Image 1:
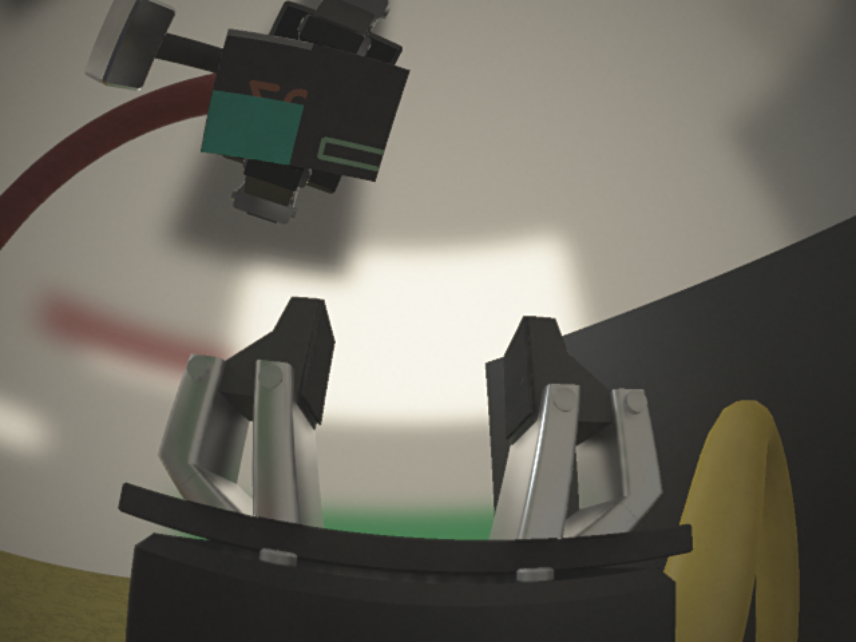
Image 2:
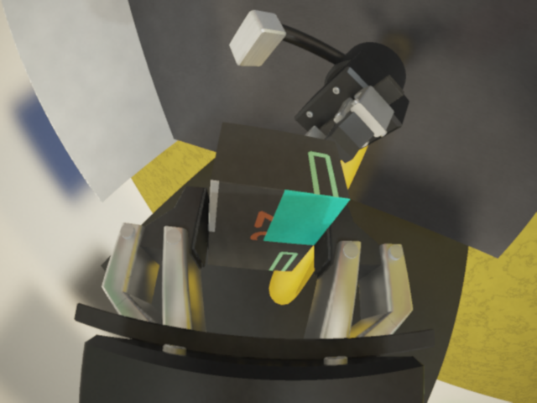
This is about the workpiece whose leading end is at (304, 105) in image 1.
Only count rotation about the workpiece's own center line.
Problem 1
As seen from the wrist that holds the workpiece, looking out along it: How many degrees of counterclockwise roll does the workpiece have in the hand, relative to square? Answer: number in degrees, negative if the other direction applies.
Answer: -8

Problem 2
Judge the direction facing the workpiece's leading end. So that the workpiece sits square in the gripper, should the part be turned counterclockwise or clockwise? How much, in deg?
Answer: clockwise, 8°
